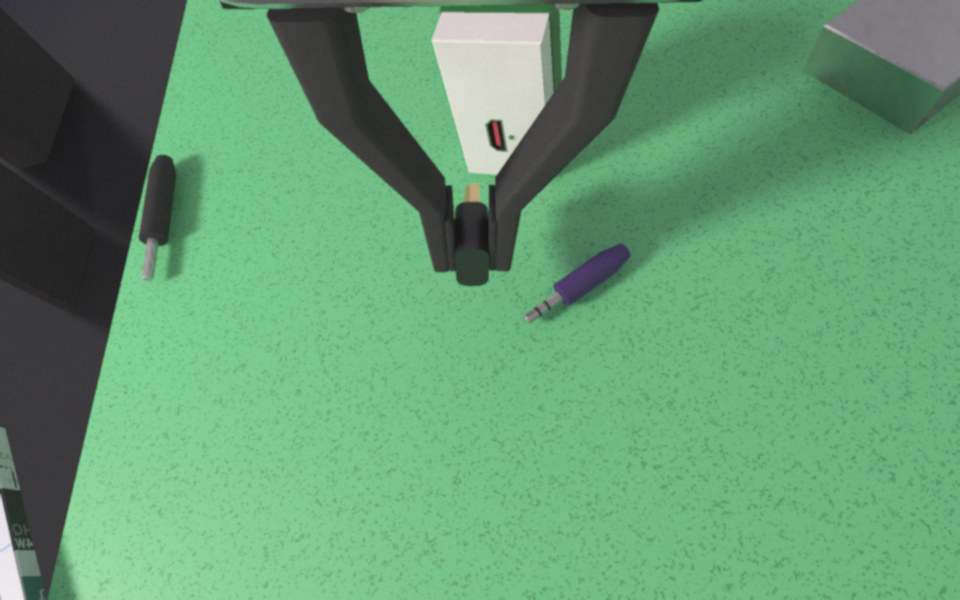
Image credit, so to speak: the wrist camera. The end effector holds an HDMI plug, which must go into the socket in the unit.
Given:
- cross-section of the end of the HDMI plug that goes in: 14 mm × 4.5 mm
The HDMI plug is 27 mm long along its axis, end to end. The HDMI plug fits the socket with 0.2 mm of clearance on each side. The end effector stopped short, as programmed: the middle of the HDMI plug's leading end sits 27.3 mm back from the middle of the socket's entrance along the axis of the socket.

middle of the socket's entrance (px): (496, 135)
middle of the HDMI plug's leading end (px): (471, 199)
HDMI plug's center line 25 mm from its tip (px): (472, 261)
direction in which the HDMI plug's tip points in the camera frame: [-0.01, -0.83, 0.56]
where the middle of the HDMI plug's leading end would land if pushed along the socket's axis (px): (490, 132)
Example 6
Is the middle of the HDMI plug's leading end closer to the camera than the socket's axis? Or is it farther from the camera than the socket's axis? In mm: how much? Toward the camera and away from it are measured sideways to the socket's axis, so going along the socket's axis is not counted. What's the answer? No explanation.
closer, 1 mm
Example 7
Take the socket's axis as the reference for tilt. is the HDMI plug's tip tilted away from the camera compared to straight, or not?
yes
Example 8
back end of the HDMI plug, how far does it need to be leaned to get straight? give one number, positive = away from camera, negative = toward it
+12.4°
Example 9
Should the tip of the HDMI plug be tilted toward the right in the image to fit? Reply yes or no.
yes
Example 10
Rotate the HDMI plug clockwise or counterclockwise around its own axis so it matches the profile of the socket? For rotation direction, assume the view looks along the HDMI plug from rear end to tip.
counterclockwise
